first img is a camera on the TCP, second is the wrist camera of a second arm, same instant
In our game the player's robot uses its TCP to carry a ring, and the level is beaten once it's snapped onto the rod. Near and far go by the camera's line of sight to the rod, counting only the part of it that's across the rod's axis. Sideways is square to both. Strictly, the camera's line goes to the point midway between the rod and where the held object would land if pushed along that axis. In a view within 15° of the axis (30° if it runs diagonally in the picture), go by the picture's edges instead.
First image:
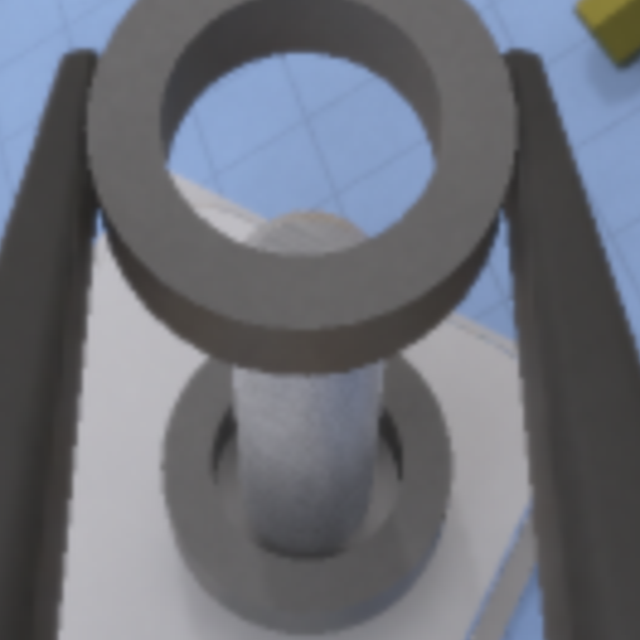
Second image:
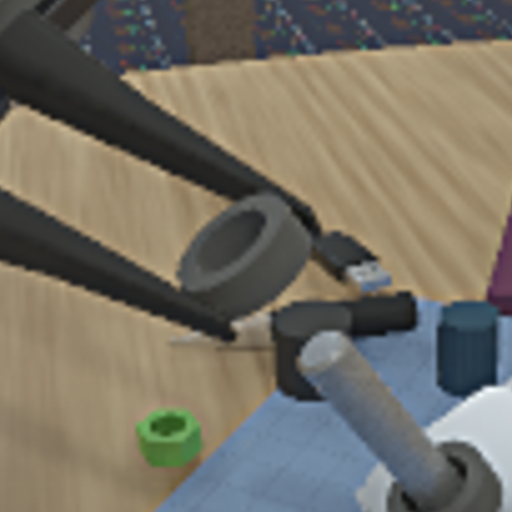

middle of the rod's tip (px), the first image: (309, 284)
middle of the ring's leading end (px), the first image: (301, 177)
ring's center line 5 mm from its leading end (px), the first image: (301, 148)
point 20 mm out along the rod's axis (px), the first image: (310, 186)
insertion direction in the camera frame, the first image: [0.00, 0.51, 0.86]
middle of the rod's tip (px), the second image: (319, 349)
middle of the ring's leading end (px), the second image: (258, 274)
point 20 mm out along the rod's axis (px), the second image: (266, 286)
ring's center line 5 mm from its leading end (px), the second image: (243, 257)
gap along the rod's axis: 23.1 mm
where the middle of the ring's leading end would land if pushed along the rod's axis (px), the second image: (319, 346)
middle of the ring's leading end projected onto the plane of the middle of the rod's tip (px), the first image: (300, 290)
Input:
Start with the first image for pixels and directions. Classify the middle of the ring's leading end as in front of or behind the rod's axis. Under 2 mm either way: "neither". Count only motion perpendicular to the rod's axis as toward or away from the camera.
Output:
neither
